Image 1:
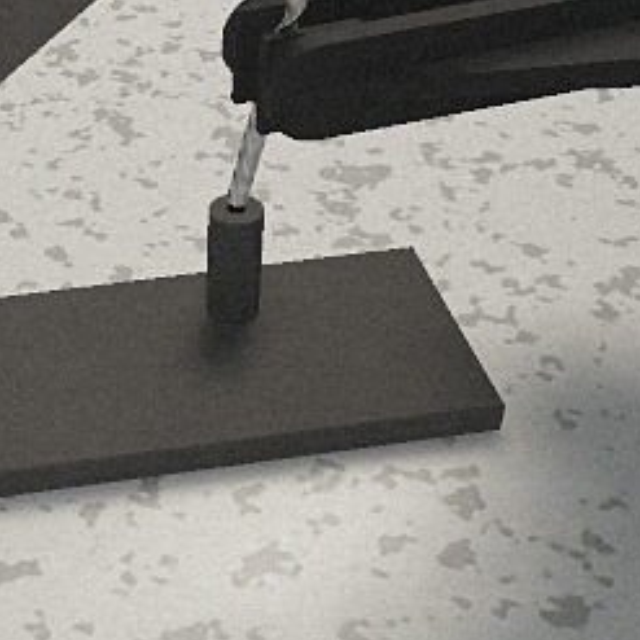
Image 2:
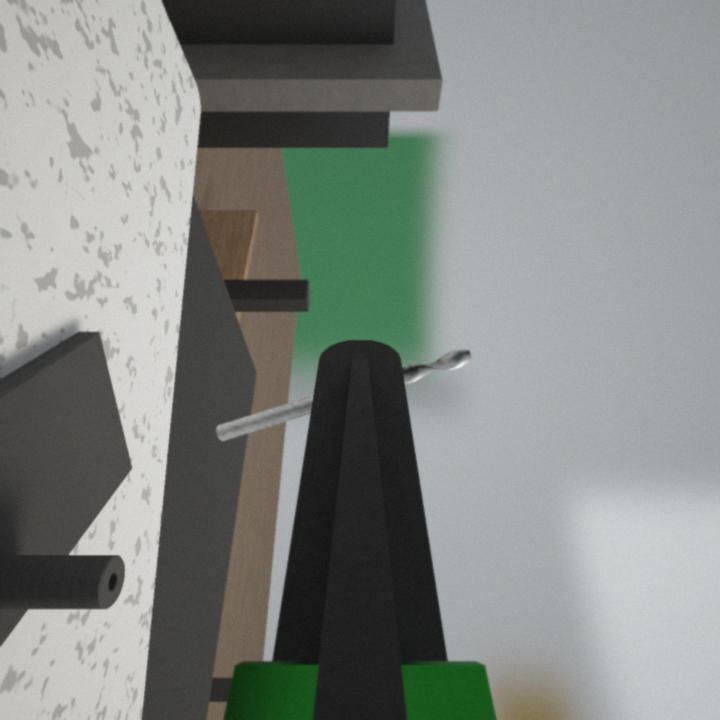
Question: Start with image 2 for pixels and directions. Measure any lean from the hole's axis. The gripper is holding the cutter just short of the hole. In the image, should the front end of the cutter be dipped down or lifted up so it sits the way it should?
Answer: up

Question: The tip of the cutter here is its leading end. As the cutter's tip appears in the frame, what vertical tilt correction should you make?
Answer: Tip tilted up

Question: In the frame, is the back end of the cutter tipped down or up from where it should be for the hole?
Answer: up

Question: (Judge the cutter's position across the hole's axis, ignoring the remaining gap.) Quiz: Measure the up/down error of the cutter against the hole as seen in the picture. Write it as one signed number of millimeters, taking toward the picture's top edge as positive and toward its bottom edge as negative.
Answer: +33.1 mm

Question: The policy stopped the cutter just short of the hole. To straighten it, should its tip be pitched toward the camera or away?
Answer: Its tip should be pitched toward the camera.

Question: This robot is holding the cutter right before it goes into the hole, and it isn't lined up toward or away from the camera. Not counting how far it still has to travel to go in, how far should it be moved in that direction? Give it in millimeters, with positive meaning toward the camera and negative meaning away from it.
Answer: -16.6 mm
